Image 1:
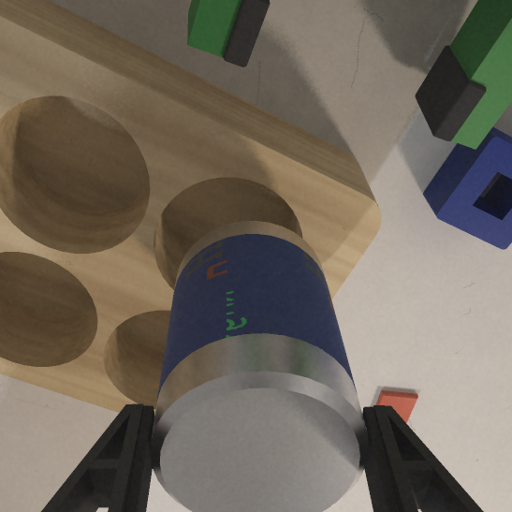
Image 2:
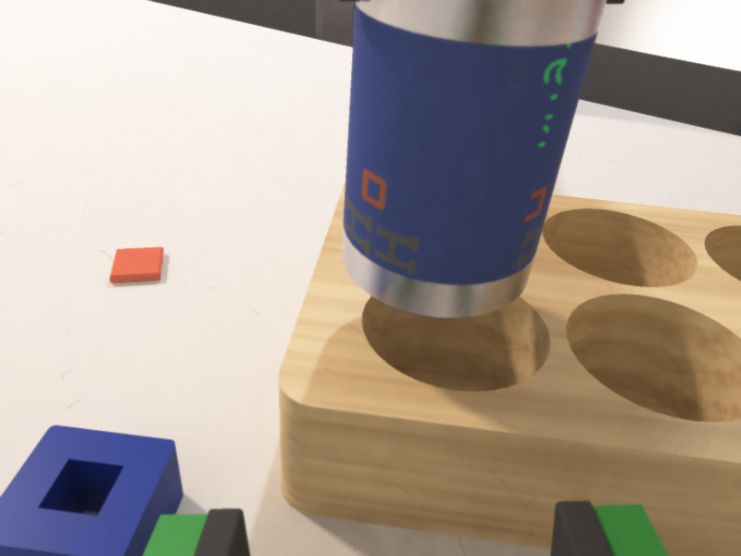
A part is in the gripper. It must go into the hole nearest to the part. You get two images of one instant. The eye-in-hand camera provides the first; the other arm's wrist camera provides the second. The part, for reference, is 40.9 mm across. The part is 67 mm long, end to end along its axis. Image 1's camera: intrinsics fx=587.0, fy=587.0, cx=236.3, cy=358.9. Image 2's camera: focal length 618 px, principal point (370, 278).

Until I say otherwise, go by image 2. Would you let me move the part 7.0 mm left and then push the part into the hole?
No. That move goes the wrong way. Swing the part's tail end 2 degrees away from the camera, pivoting on its leading end. Move the part 7.0 mm right. Then slide it straight in.
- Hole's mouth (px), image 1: (228, 249)
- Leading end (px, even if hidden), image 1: (250, 287)
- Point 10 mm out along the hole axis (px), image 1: (228, 267)
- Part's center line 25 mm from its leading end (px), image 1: (252, 338)
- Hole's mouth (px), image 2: (455, 324)
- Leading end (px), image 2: (433, 264)
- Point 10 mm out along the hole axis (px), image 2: (461, 289)
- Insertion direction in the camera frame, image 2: [-0.07, 0.82, 0.56]
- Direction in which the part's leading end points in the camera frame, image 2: [-0.07, 0.80, 0.59]
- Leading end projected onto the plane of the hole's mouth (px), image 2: (425, 319)
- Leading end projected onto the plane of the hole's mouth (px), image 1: (249, 260)

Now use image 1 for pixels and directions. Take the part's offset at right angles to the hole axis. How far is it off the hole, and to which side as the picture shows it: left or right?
6.1 mm to the right

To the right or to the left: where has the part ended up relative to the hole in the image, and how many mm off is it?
To the right, 6.1 mm

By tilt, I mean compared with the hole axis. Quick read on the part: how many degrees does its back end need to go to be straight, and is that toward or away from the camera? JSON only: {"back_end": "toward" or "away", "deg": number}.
{"back_end": "away", "deg": 2}

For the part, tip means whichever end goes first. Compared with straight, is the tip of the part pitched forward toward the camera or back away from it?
The tip is pitched back away from the camera.
